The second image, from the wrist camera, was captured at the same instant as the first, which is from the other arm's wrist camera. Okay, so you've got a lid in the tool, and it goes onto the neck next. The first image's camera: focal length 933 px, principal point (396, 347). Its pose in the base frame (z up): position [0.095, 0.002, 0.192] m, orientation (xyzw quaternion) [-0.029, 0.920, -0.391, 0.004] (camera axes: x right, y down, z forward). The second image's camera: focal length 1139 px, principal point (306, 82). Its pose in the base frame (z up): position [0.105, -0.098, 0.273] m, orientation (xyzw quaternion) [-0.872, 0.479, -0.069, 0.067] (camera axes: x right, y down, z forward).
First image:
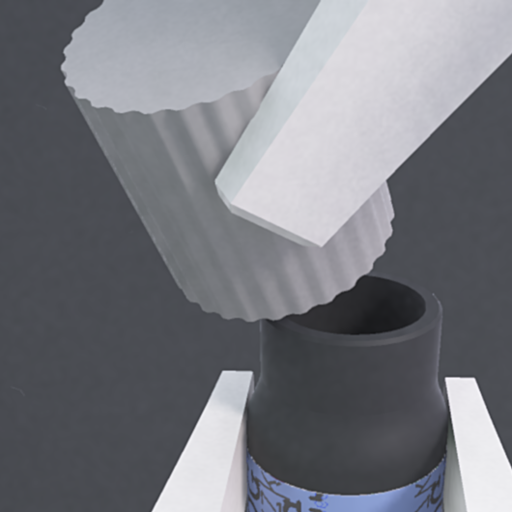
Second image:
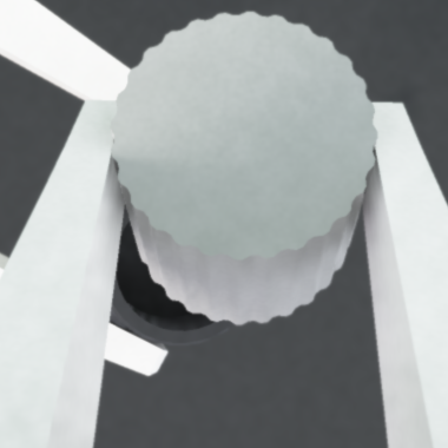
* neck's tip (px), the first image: (351, 302)
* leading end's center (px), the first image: (281, 233)
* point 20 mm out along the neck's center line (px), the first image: (356, 150)
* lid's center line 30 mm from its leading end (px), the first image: (198, 27)
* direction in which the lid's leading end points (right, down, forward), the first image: [0.19, 0.62, 0.76]
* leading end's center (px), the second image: (243, 215)
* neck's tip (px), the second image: (185, 260)
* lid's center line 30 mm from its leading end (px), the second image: (244, 131)
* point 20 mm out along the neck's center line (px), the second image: (217, 285)
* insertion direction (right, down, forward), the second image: [-0.30, 0.00, 0.95]
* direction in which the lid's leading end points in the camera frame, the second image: [-0.05, 0.42, 0.91]
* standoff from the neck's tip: 8.4 mm
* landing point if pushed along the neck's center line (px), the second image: (229, 208)
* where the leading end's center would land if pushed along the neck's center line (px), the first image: (282, 294)
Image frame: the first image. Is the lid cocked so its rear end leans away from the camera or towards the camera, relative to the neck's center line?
towards
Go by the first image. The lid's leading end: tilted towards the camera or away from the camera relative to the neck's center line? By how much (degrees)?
away, 23.7°
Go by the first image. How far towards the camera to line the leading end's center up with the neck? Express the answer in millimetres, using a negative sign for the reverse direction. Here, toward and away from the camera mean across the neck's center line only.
2.3
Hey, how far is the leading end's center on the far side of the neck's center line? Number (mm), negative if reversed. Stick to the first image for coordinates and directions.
2.3
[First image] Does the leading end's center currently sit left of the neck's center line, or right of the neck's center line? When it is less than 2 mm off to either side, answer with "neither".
left
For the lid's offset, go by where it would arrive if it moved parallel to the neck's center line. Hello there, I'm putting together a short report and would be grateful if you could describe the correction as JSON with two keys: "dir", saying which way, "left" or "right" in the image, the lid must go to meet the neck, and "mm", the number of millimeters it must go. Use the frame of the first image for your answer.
{"dir": "right", "mm": 9.1}
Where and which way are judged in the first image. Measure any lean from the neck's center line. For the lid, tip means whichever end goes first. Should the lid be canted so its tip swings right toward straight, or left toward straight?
Left
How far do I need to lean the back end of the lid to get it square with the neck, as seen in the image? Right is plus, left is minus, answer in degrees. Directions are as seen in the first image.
15.5°
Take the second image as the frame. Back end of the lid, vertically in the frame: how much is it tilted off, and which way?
24.6°, up
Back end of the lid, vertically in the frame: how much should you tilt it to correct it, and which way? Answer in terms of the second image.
24.6°, down
